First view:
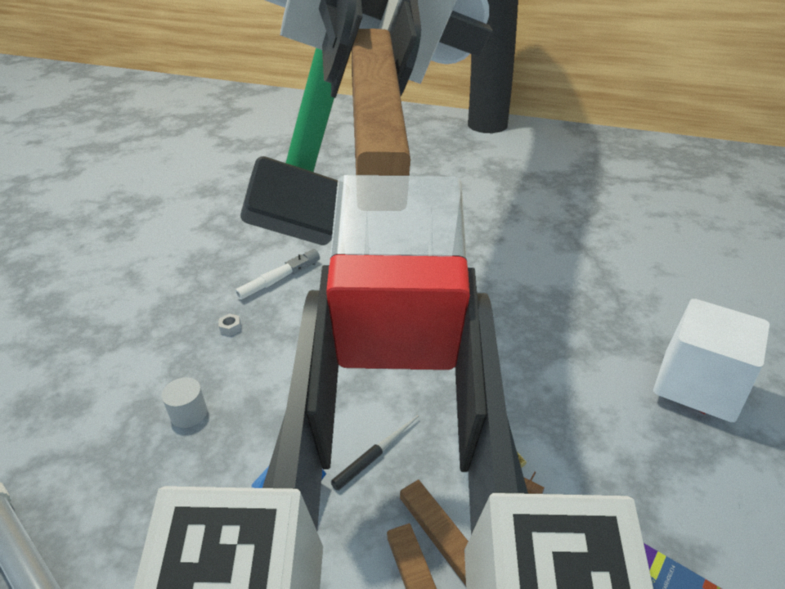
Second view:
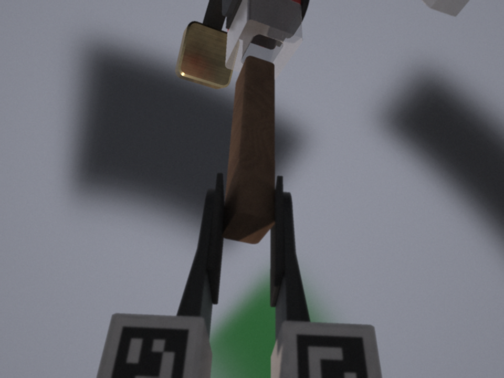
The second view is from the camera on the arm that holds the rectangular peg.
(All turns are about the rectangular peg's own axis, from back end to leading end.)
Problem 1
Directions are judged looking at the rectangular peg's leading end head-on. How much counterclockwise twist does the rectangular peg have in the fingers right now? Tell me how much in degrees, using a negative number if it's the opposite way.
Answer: +18
